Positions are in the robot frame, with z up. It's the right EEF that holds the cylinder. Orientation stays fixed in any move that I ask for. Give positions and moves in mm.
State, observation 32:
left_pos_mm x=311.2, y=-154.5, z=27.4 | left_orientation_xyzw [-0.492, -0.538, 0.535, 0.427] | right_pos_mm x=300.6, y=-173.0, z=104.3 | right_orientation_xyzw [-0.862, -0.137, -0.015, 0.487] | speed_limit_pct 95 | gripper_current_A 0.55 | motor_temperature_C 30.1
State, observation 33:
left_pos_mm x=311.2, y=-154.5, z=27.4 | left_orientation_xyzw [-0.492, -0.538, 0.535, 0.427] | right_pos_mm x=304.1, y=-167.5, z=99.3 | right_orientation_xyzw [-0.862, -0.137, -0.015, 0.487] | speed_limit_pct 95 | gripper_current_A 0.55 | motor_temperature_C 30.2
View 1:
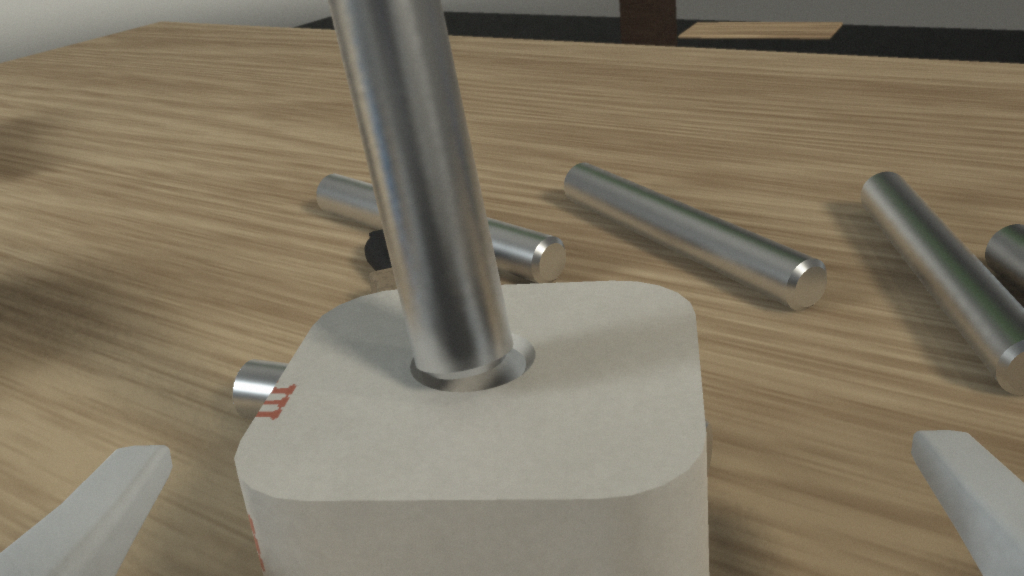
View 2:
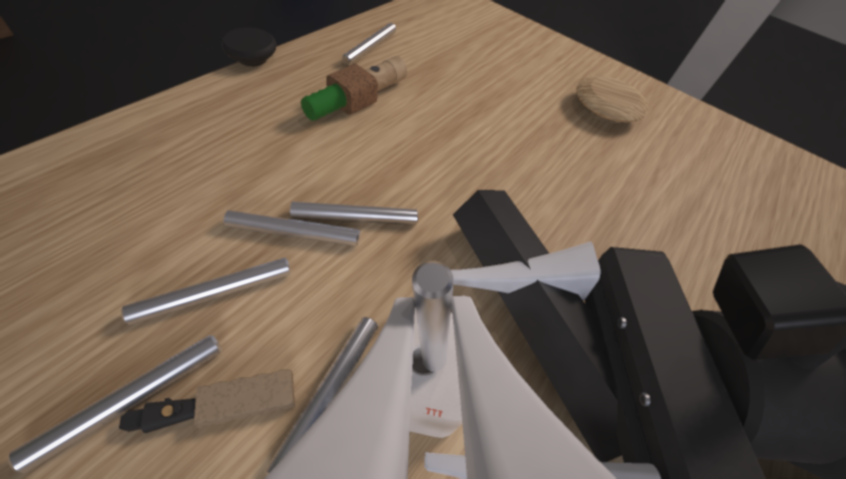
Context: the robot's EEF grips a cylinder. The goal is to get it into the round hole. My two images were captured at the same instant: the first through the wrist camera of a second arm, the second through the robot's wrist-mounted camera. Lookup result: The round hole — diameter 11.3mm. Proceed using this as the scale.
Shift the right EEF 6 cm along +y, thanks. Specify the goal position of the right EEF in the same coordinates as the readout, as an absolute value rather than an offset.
x=304.1, y=-107.5, z=99.3
